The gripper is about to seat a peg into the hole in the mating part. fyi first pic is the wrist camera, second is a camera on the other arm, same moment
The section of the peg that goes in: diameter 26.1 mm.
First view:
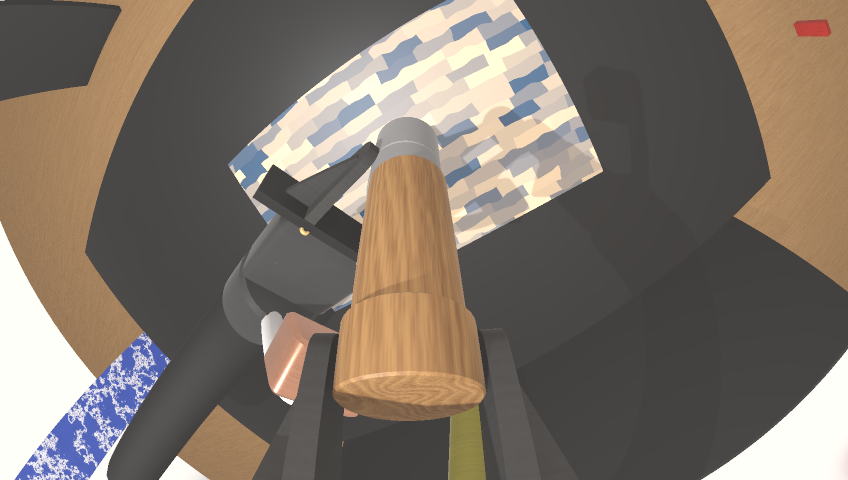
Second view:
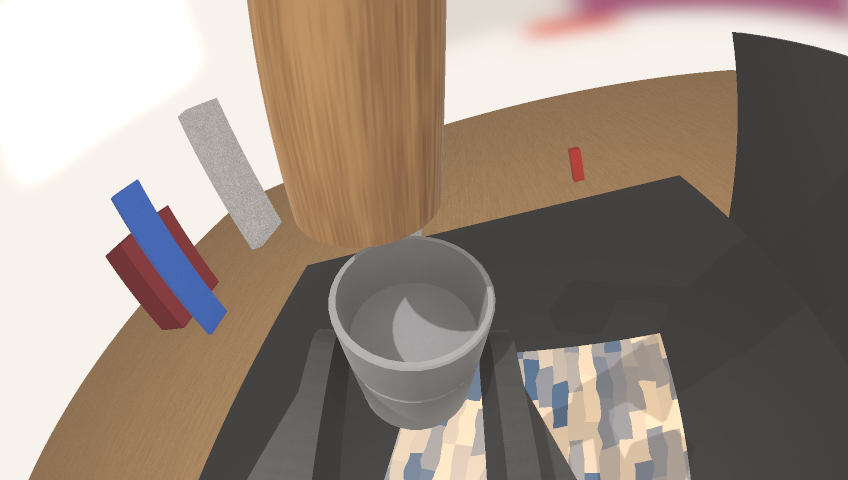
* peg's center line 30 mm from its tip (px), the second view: (348, 16)
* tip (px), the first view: (407, 189)
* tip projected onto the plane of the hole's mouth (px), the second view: (374, 251)
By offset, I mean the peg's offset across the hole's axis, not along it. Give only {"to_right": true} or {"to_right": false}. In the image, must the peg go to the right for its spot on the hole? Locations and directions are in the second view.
{"to_right": true}
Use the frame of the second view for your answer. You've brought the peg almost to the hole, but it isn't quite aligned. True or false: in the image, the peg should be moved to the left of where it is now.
False
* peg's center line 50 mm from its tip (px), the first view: (408, 317)
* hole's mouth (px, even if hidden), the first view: (404, 194)
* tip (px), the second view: (366, 196)
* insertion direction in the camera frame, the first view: [-0.02, -0.71, 0.70]
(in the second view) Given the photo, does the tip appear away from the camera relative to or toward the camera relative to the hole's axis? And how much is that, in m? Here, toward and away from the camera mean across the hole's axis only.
away, 0.011 m
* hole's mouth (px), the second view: (411, 292)
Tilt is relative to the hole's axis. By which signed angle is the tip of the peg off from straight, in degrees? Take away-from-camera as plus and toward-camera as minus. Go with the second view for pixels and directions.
-2.0°
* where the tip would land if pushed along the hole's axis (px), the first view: (408, 167)
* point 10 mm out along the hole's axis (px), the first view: (403, 211)
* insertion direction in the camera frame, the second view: [0.00, 0.72, 0.69]
